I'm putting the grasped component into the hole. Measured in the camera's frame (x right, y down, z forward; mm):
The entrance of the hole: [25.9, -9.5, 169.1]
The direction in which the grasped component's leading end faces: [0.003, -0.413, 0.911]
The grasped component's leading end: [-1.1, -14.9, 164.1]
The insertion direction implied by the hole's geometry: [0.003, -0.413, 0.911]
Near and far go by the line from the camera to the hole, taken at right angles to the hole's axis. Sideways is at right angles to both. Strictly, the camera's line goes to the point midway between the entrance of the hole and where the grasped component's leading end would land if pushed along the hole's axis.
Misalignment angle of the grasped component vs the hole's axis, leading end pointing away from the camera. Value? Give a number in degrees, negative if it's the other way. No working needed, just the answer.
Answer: 0.0
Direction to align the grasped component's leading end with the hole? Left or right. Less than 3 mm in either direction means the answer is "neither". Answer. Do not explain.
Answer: right
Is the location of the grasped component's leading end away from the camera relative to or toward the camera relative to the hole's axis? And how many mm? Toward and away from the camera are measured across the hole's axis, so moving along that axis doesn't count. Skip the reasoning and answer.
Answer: toward, 12 mm
